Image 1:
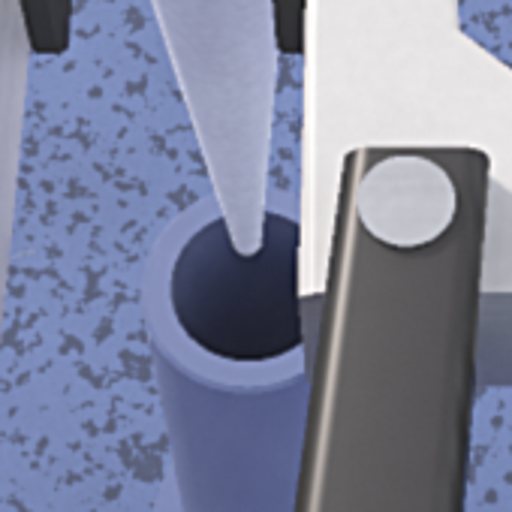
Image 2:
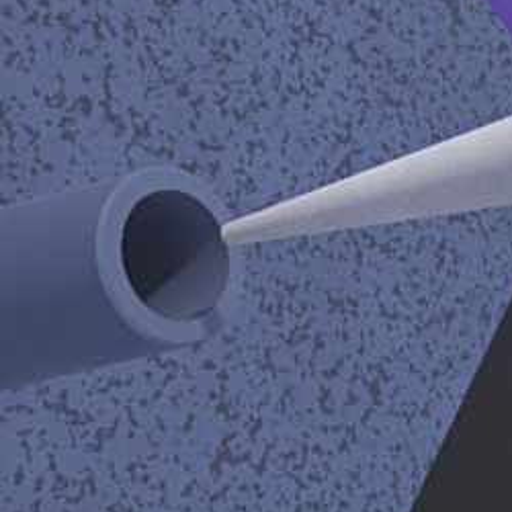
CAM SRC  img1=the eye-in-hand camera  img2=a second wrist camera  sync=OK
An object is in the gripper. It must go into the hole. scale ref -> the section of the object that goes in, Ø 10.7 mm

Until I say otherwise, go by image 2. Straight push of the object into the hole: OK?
Yes. It's lined up and straight, so guide it straight in.
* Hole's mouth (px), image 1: (251, 284)
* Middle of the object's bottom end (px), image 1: (247, 241)
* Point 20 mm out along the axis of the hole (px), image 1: (238, 173)
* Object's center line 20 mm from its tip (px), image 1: (233, 124)
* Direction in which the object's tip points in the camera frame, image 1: [0.00, 0.59, 0.81]
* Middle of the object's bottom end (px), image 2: (229, 234)
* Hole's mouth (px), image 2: (176, 255)
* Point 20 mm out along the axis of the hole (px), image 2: (341, 212)
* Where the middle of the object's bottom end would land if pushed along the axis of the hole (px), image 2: (179, 247)
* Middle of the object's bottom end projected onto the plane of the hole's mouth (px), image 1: (251, 275)
